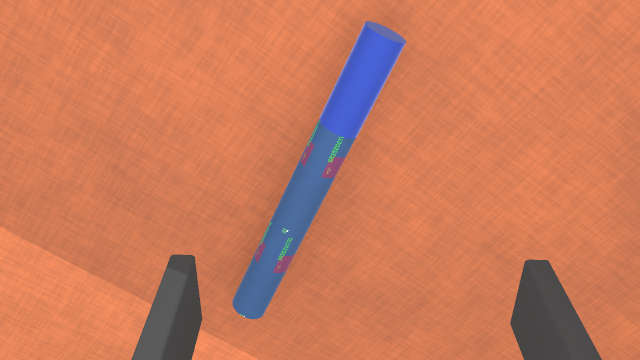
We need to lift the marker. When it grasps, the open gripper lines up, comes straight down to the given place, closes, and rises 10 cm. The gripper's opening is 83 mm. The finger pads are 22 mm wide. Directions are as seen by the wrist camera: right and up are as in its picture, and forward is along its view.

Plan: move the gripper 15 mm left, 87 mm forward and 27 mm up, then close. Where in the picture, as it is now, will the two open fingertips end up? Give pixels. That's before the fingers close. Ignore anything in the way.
(206, 182) and (408, 184)

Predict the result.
It's held firmly, and lifts cleanly.
